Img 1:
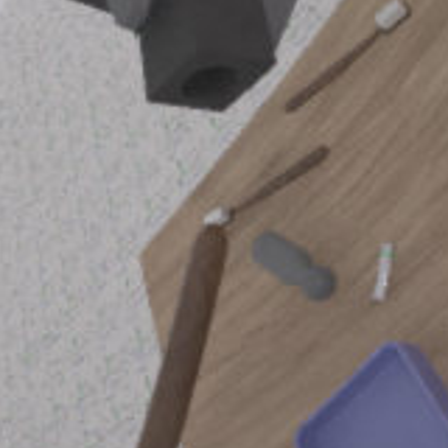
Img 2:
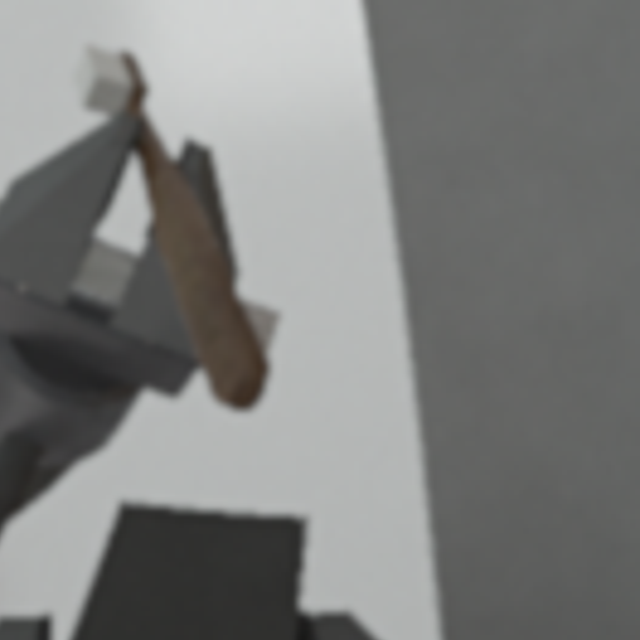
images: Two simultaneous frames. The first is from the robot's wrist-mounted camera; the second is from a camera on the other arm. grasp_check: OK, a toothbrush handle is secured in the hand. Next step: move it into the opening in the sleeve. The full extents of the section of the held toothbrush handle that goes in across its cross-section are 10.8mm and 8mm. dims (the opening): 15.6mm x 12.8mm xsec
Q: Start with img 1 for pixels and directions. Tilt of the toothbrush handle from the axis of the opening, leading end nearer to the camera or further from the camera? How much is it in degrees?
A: Further, 7°
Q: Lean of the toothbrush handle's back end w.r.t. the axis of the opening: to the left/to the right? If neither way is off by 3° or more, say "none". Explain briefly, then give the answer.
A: Leading end at (214, 228)
30 mm back along its center line: (182, 356)
If it were straight, that would be at (229, 360)
The difference has a component of 45.6 px to the left
At about 4.78 px/mm, that's 45.6 / 4.78 = 9.5 mm
Its back end leans asin(9.5 / 30) = 18° that way, so its leading end points to the right
Answer: Left
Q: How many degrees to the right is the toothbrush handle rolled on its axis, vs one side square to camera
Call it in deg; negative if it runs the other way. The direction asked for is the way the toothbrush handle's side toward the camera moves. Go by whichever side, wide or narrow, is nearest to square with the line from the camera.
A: 6
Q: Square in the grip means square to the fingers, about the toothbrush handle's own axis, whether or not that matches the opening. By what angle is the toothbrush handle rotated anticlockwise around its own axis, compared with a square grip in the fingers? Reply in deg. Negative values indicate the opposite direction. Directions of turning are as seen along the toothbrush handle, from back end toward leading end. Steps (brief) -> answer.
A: Across its leading end, its midline runs from (204, 226) to (224, 231)
Square in the fingers, that would run from (203, 226) to (224, 231)
So it's rolled about 1° clockwise
Answer: -1
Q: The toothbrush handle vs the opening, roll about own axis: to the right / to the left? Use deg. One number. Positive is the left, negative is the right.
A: 20
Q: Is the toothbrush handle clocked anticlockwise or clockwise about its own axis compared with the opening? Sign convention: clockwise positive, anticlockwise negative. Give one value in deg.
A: -20
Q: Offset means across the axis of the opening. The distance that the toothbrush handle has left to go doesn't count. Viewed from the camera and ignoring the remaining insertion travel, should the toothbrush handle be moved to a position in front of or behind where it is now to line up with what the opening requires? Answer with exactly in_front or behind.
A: in_front
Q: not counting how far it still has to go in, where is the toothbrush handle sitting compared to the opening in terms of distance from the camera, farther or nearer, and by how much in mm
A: farther, 6.8 mm
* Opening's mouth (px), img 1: (210, 83)
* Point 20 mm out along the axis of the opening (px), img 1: (223, 161)
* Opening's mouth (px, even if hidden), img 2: (210, 583)
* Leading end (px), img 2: (247, 395)
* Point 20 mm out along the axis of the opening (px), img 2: (231, 490)
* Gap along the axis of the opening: 33.2 mm
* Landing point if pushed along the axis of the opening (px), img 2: (216, 537)
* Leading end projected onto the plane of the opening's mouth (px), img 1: (196, 99)
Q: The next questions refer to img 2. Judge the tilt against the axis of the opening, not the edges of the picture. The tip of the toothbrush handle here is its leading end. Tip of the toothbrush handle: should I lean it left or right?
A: Left.
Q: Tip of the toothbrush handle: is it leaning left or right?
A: Right.
